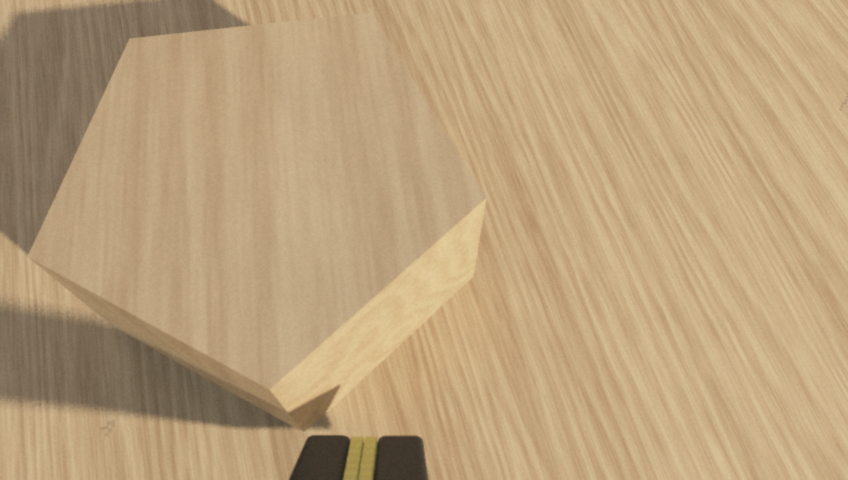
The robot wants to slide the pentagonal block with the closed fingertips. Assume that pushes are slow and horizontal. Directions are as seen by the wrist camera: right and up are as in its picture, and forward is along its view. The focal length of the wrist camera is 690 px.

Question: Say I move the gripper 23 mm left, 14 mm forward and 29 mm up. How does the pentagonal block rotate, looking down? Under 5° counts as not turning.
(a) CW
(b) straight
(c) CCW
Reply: a

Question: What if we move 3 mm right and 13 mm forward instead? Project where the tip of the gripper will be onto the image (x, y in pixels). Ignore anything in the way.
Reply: (385, 442)

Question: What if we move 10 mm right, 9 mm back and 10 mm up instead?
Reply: (420, 417)

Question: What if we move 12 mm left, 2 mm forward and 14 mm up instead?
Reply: (294, 378)
